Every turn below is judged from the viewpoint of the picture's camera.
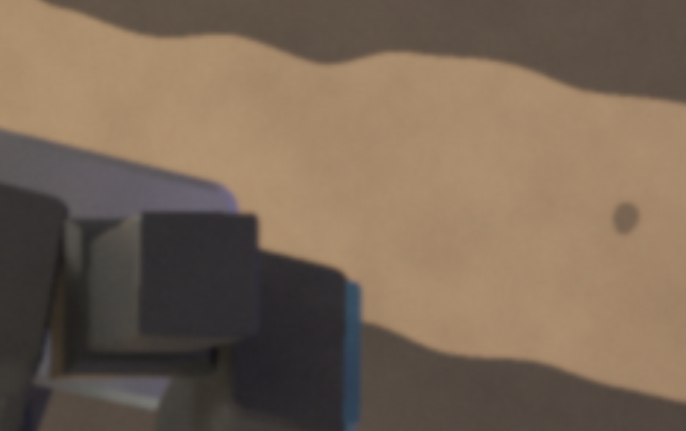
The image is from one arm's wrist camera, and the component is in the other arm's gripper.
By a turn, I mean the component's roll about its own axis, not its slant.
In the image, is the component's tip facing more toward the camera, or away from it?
Toward
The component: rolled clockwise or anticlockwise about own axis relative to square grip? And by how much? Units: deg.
Anticlockwise, 13°
